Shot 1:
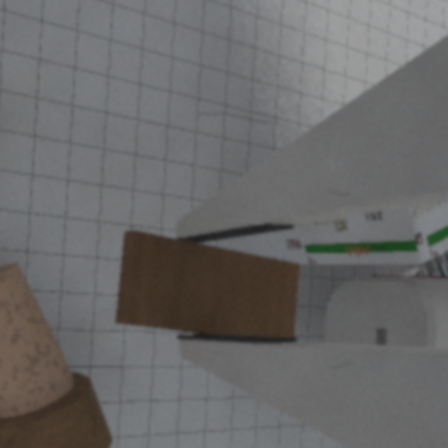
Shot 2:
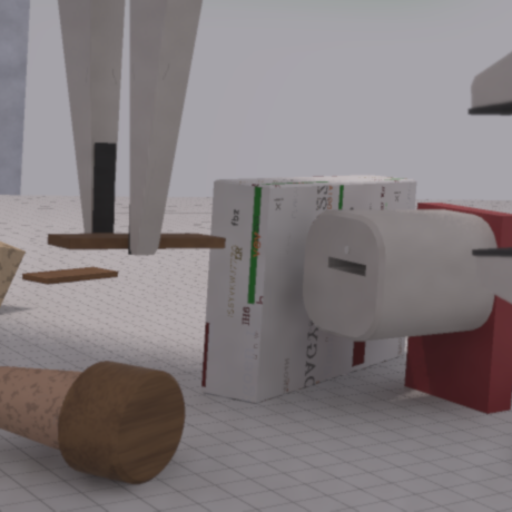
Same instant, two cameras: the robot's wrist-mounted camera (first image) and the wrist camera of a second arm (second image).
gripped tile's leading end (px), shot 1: (292, 303)
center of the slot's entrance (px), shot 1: (380, 363)
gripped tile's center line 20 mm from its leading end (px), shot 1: (209, 290)
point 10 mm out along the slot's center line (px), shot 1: (348, 365)
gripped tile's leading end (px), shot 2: (212, 240)
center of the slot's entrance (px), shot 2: (346, 266)
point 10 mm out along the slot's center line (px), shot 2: (315, 267)
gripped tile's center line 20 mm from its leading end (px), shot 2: (133, 241)
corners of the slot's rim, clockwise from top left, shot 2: (328, 256), (366, 265), (365, 276), (327, 267)
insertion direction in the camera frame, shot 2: [0.72, 0.01, 0.70]
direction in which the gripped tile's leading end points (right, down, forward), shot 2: [0.79, 0.02, 0.61]
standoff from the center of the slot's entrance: 31.8 mm
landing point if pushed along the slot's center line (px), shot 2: (317, 238)
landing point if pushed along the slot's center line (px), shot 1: (402, 304)

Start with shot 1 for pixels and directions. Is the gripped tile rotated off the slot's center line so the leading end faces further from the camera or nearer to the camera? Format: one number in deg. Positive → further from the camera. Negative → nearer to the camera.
1

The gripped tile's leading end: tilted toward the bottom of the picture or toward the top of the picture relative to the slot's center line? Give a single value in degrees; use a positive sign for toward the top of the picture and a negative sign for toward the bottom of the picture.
-6

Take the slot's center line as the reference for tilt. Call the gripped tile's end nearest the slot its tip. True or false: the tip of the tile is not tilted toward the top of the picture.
True

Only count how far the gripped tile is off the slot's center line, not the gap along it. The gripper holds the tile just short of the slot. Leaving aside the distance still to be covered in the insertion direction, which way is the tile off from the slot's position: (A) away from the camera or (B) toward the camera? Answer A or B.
B

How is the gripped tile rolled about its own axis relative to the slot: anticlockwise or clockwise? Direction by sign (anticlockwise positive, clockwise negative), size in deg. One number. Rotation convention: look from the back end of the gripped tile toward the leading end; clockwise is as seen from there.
3
